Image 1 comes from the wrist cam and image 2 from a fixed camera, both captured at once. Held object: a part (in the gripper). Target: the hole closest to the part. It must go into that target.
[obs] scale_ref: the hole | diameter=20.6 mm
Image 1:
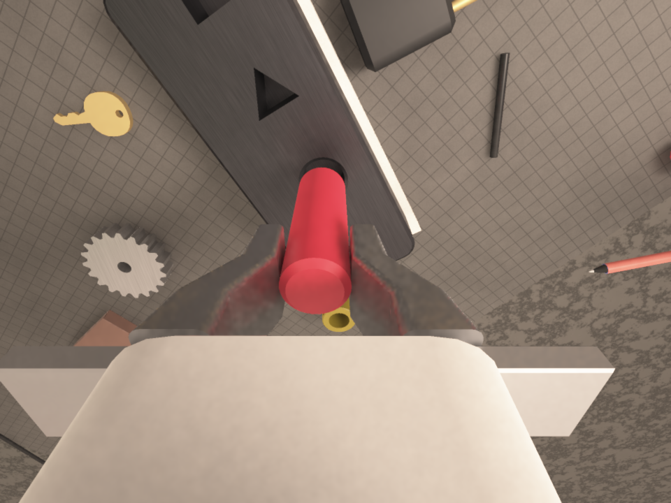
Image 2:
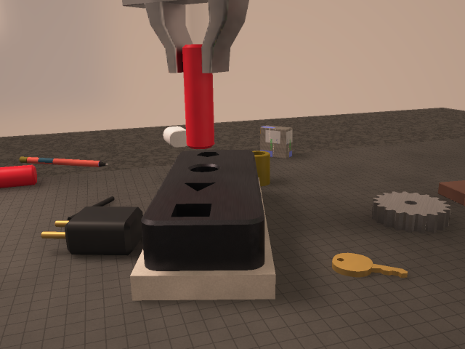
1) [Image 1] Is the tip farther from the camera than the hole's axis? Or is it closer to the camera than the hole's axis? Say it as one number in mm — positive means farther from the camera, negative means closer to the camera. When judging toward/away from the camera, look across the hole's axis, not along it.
-4
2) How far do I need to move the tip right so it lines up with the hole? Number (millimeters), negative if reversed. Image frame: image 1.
0
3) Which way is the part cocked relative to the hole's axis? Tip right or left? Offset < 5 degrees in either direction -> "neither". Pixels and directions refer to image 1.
neither
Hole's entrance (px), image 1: [323, 181]
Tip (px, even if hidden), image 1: [322, 187]
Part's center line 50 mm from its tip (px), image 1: [317, 251]
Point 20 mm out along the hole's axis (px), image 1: [322, 199]
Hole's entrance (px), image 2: [204, 167]
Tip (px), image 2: [200, 146]
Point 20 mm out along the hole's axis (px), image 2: [203, 140]
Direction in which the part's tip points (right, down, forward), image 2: [0.02, 0.96, 0.27]
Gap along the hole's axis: 16 mm
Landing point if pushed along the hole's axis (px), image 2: [201, 169]
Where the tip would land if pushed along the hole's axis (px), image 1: [323, 174]
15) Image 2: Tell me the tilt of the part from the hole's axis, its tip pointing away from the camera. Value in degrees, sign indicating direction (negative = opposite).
0
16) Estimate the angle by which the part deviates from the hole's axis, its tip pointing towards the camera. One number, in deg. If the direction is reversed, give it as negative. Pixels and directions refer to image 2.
0
